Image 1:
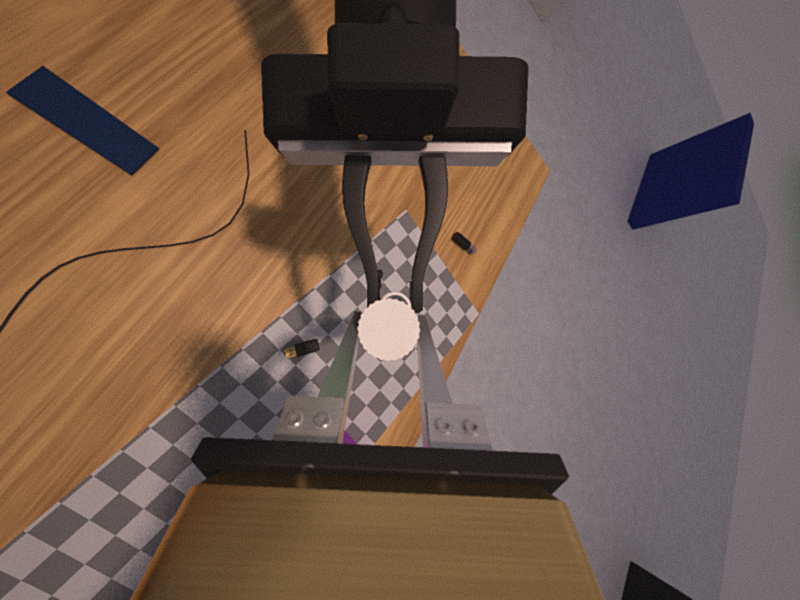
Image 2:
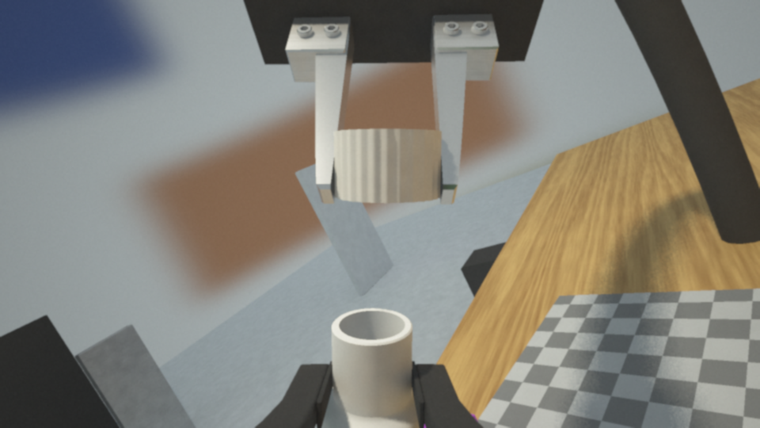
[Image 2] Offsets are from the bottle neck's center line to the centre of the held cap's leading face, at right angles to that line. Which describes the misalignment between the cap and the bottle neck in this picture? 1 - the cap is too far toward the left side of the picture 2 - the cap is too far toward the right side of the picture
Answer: 2
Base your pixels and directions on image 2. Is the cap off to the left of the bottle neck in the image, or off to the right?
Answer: It's off to the right.
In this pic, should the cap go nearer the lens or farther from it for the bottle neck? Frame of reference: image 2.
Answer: Nearer
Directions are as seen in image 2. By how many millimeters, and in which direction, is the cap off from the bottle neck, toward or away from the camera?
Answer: 11.8 mm away from the camera
